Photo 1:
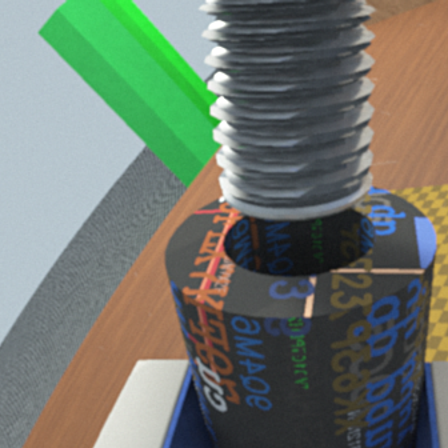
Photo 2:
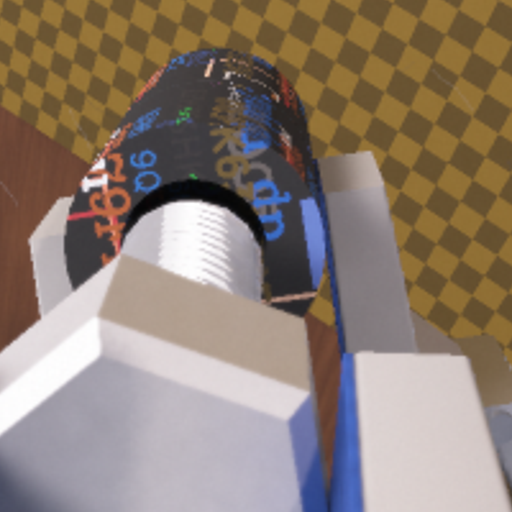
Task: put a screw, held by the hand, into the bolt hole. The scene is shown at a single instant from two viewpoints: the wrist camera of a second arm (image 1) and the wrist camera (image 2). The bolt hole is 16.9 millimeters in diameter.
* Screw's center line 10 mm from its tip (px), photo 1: (292, 97)
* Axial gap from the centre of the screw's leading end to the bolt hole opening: 5.7 mm
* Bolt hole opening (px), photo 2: (193, 251)
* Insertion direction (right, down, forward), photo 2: [-0.01, -0.44, 0.90]
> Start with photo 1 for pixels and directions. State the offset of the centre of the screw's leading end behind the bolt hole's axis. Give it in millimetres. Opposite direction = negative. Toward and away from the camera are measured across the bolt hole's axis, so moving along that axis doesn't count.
0.0
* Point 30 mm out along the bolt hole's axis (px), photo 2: (171, 356)
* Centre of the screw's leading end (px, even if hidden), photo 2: (191, 267)
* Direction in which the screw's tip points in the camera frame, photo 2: [-0.01, -0.44, 0.90]
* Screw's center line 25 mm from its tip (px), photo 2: (172, 359)
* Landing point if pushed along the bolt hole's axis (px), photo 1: (300, 234)
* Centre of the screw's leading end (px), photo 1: (297, 188)
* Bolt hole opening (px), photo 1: (299, 234)
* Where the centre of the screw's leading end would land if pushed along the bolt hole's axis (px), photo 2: (194, 251)
